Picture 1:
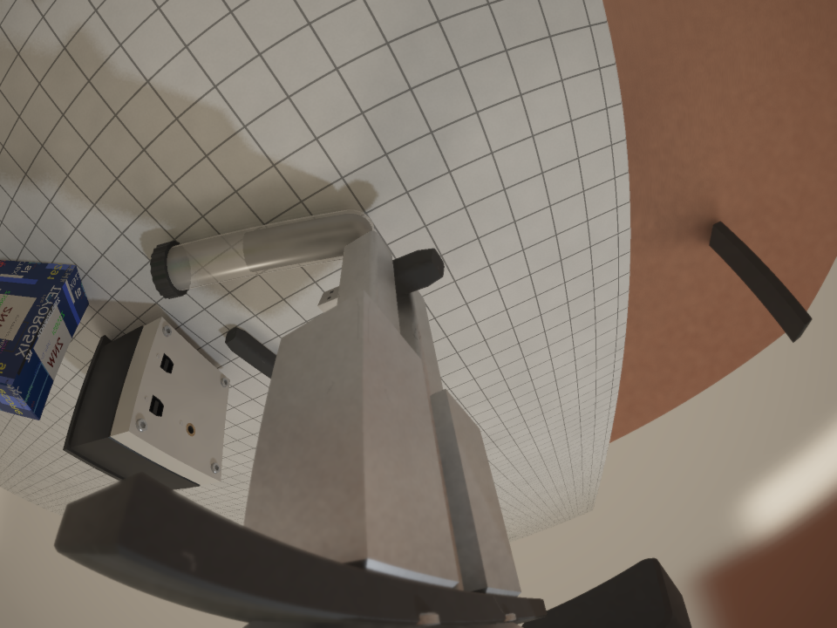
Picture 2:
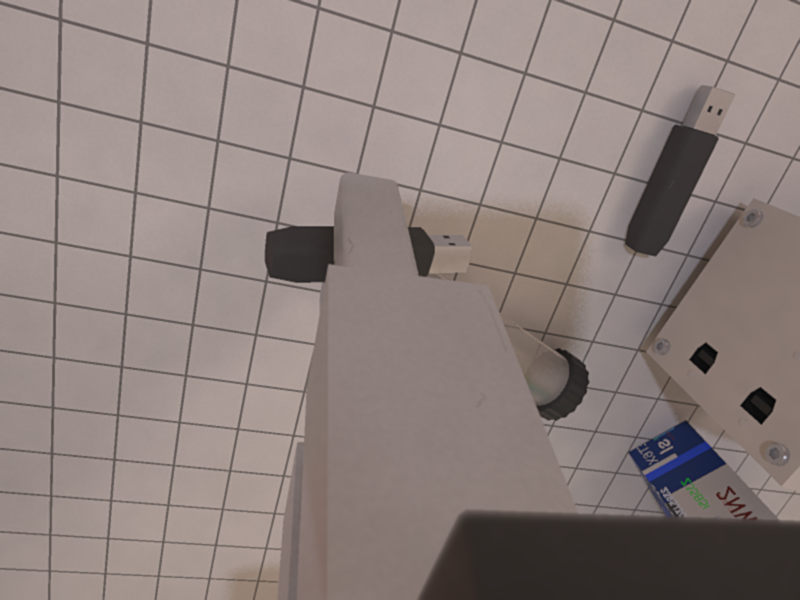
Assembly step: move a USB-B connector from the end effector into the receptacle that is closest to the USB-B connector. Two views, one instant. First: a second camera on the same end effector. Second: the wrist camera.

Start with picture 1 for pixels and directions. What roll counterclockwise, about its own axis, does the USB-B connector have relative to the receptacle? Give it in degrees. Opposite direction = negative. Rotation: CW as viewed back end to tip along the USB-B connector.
-9
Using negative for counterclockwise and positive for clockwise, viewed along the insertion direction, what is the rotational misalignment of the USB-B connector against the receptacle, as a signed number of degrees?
+9°
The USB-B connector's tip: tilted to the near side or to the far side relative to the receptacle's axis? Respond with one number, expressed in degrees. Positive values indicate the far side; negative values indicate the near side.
21
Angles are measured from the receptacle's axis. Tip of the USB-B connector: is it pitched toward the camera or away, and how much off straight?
Away, 21°
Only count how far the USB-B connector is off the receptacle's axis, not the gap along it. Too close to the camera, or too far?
Too far.
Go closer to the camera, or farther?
Closer.
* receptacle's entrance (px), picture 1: x=167, y=364
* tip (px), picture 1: x=325, y=305
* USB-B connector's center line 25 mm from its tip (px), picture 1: x=375, y=286
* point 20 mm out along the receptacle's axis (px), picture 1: x=195, y=353
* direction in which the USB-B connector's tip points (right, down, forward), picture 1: [-0.86, 0.28, 0.42]
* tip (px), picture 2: x=464, y=252
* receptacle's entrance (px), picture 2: x=704, y=357
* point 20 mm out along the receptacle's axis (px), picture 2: x=655, y=338
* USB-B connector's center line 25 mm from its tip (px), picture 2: x=376, y=253
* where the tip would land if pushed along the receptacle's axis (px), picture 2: x=705, y=344
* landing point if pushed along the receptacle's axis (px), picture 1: x=172, y=364
